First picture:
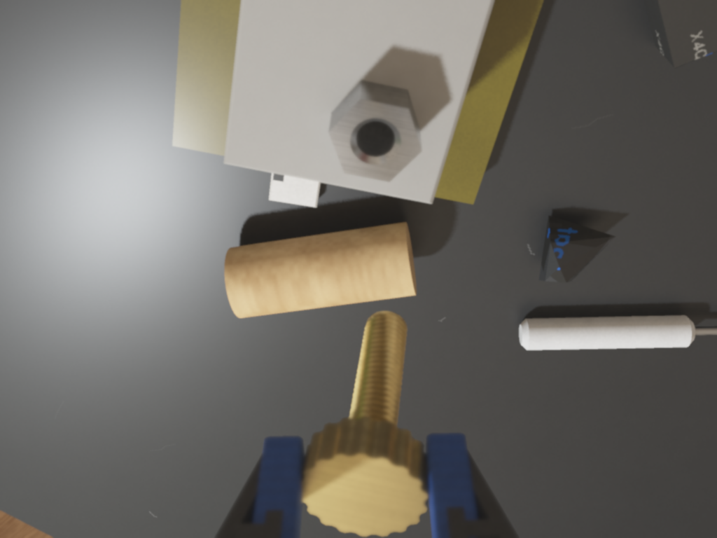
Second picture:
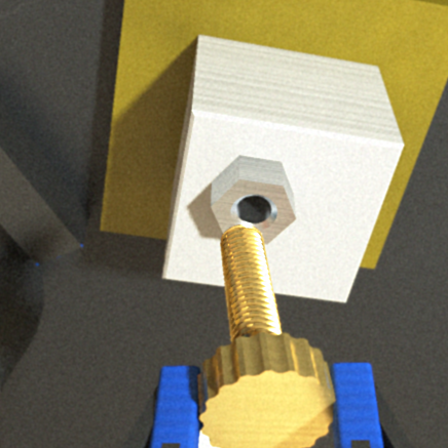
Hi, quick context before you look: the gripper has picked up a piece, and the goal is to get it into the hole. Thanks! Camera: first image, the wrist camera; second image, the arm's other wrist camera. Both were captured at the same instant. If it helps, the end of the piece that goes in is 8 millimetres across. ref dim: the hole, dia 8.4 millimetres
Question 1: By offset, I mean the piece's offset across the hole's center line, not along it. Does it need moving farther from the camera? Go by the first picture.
No.
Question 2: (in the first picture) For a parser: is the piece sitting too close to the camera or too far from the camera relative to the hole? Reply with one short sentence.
It is too far from the camera.
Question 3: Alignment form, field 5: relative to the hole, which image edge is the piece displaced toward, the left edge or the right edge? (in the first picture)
Right edge
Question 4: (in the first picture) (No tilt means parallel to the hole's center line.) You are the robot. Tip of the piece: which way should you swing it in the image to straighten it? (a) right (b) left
b
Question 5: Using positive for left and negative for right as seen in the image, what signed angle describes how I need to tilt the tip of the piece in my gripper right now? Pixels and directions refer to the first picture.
5.2°
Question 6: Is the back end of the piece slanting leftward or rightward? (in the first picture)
It slants leftward.
